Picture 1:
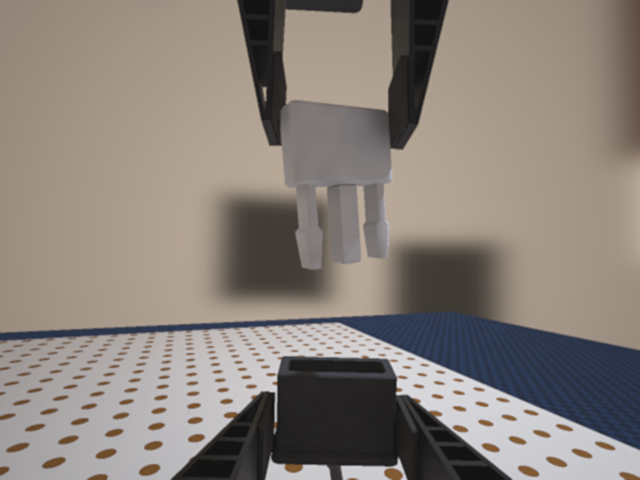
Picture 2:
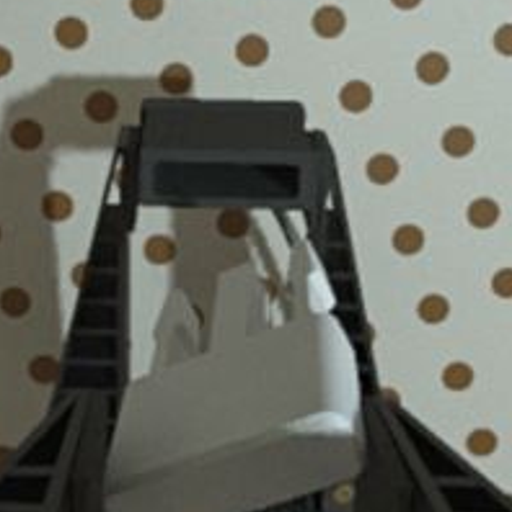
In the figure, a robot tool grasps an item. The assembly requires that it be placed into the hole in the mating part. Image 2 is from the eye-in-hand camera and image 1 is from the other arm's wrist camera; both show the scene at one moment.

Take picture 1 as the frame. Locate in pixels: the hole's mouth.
[336, 366]
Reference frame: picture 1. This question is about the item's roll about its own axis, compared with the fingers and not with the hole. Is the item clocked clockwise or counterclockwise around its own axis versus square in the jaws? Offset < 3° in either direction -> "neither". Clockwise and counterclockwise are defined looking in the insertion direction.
counterclockwise
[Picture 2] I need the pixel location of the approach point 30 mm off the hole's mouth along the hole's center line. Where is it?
[232, 249]
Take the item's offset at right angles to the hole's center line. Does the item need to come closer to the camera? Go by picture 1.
No.
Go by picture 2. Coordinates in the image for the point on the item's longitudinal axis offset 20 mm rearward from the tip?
[239, 351]
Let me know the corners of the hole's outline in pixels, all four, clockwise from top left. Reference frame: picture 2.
[153, 160], [301, 164], [298, 199], [152, 196]
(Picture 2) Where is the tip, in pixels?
[244, 283]
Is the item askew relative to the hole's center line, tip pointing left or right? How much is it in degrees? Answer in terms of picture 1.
6° right
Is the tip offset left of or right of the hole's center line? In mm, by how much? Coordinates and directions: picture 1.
2.2 mm right
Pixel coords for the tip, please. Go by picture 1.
[346, 262]
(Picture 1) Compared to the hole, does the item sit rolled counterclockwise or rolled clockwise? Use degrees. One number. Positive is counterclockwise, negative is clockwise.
28
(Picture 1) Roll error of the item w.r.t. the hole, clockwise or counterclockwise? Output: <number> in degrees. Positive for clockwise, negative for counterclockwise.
-28
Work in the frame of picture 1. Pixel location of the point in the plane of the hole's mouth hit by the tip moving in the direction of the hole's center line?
[342, 370]
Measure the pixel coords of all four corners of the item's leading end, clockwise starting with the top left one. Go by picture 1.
[301, 267], [374, 255], [388, 257], [312, 269]
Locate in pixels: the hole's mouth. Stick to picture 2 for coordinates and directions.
[226, 180]
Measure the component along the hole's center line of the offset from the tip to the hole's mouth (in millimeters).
36.4
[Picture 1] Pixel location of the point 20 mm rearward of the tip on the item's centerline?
[342, 200]
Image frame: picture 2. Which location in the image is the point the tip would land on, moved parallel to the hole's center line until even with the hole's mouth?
[234, 193]
